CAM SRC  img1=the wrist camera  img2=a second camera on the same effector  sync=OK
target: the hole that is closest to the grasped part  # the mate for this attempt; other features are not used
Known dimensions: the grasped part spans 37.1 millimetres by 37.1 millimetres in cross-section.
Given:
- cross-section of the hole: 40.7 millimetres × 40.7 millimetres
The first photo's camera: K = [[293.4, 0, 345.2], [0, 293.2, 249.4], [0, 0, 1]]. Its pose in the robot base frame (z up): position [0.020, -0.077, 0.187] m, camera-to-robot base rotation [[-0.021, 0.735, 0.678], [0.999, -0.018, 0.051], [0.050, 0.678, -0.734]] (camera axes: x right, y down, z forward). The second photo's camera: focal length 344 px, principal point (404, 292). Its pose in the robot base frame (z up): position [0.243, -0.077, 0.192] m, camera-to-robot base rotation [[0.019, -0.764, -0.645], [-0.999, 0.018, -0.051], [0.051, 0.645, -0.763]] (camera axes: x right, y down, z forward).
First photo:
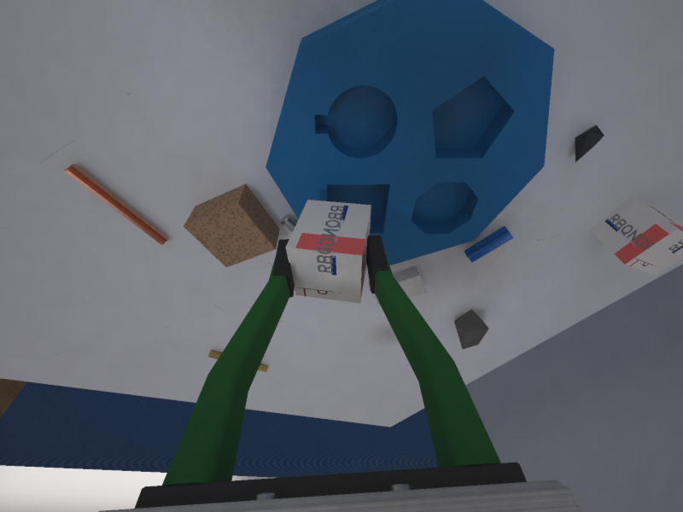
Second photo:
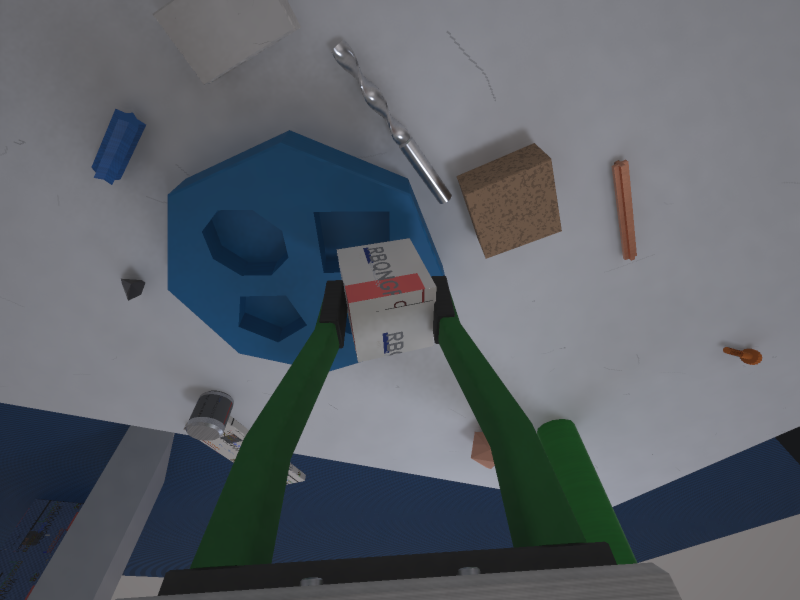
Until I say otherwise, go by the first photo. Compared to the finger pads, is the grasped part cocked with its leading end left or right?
Right

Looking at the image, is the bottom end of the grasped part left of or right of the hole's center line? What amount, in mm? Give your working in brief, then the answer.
Leading end at (339, 227), hole at (357, 210)
Gap along the axis ≈ 23.2 mm
Pushed straight in, it lands at (338, 206)
Its miss has a component of 17.9 px left
Scale that way ≈ 1.47 px/mm
Offset = 17.9 / 1.47 = 12.2 mm
Answer: Left, 12.2 mm

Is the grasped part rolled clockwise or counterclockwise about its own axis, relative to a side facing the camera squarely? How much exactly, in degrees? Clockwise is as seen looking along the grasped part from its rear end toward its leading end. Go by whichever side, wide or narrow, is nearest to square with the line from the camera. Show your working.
Across its leading end, its midline runs from (310, 224) to (369, 230)
Square to the camera, that would run from (310, 219) to (368, 235)
So it's rolled about 14° counterclockwise
Answer: Counterclockwise, 14°

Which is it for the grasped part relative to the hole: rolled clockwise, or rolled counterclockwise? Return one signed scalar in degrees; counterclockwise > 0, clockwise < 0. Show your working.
Across its leading end, its midline runs from (310, 224) to (369, 230)
Matched to the hole, that would run from (310, 223) to (369, 231)
So it's rolled about 2° counterclockwise
Answer: 2

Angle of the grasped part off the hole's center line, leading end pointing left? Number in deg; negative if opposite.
-12

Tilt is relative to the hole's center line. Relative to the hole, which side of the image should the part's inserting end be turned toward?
Left

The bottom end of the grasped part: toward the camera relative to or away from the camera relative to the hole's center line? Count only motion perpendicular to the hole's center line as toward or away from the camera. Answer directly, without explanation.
Toward

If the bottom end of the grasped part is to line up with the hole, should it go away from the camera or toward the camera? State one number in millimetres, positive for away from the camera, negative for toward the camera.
5.4
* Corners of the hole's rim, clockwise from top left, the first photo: (326, 184), (390, 184), (383, 233), (327, 234)
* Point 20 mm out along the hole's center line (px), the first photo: (359, 229)
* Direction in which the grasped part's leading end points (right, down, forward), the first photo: [0.17, -0.68, 0.72]
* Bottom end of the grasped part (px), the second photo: (376, 273)
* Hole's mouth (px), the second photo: (354, 244)
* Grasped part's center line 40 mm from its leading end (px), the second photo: (394, 324)
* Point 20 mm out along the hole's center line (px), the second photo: (352, 264)
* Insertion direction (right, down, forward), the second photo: [-0.05, -0.64, 0.76]
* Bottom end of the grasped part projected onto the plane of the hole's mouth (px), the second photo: (376, 249)

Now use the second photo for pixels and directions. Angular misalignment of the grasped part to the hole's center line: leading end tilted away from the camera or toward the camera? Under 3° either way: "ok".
ok

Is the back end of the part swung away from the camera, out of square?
No

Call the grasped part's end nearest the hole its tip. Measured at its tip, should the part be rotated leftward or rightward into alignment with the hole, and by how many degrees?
Rightward, 12°

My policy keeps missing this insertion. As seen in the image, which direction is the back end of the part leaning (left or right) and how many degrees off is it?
Right, 12 degrees
